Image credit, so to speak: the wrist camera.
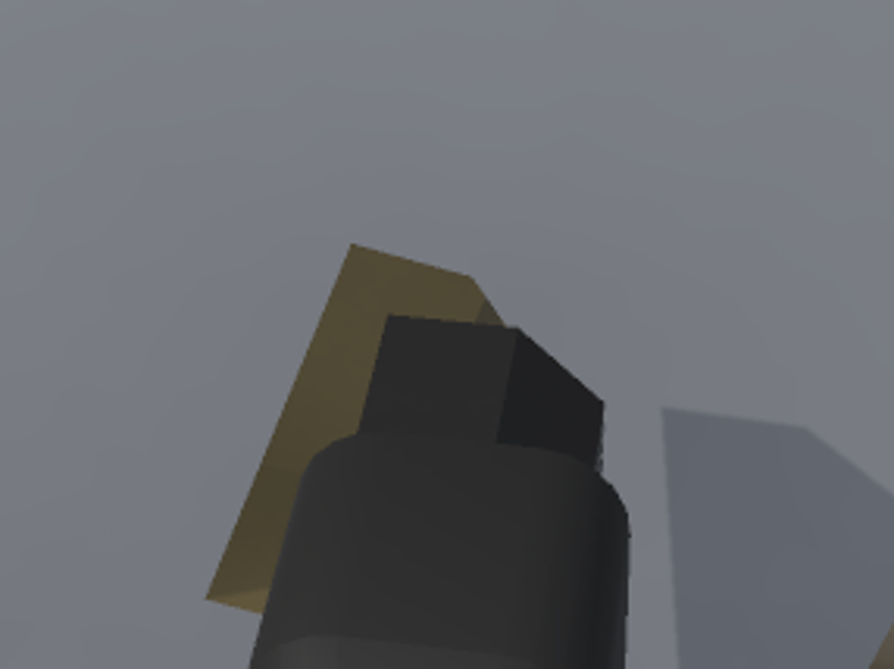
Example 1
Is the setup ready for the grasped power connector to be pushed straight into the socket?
No. Swing the grasped power connector's tail end 8 deg right and 4 deg away from the camera, pivoting on its leading end. Roll it 18 deg clockwise, as seen from its tail end. Move the grasped power connector 5.1 mm left and 4.3 mm away from the camera. Then push it straight in.
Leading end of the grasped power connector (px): (492, 536)
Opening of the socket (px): (373, 453)
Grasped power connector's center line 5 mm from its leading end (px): (476, 618)
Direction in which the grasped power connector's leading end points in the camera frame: [0.17, -0.38, 0.91]
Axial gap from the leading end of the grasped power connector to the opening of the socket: 9.6 mm
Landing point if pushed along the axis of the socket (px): (490, 377)
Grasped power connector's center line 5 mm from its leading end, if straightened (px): (494, 626)
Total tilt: 9 deg
